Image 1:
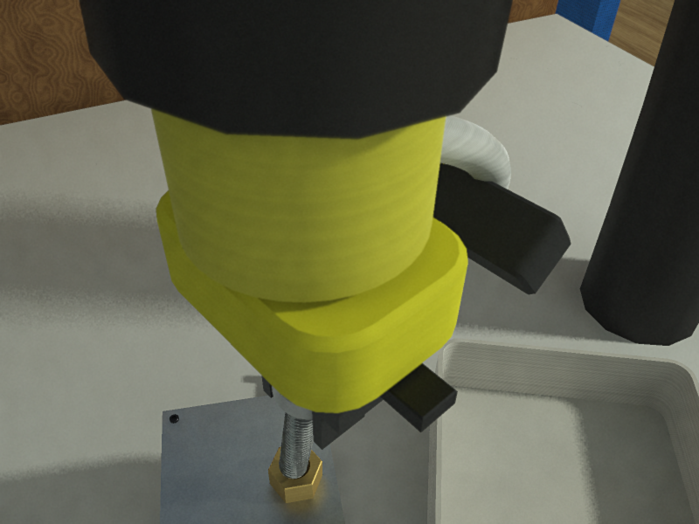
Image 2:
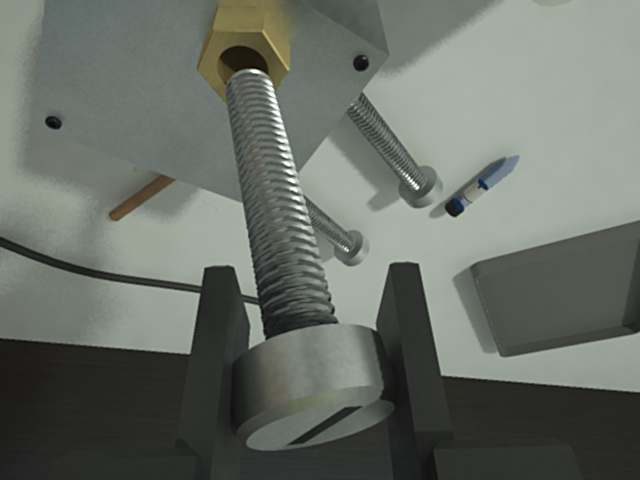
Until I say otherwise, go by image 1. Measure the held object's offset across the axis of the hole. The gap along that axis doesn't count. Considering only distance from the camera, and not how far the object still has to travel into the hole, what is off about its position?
It is too close to the camera
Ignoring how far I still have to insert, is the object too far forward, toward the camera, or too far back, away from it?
It's too far forward.
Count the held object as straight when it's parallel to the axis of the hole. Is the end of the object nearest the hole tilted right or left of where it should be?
left
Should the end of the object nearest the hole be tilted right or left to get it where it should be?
right
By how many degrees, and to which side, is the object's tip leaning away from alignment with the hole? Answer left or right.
6 degrees, left
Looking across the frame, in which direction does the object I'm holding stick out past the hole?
To the left.
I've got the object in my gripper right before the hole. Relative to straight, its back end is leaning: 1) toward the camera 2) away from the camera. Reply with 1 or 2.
1
